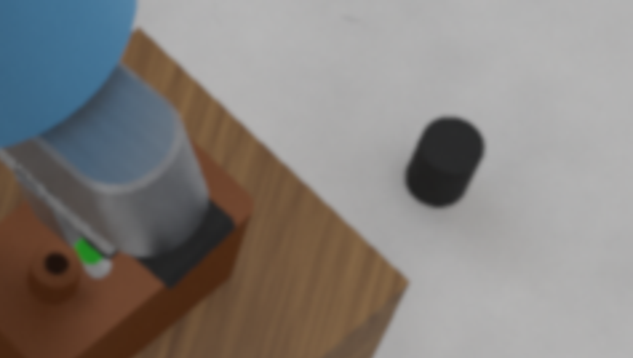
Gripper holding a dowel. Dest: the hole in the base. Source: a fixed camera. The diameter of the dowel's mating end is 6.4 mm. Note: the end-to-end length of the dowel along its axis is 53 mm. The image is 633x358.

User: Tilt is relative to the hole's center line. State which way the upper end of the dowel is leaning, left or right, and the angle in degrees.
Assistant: Left, 17 degrees
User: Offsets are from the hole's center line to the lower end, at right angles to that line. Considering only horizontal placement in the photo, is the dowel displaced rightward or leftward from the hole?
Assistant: It's displaced rightward.
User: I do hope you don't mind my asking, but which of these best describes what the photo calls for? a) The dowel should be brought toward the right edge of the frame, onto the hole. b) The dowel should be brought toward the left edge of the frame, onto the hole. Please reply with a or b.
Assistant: b
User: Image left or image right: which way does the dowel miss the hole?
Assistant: Image right
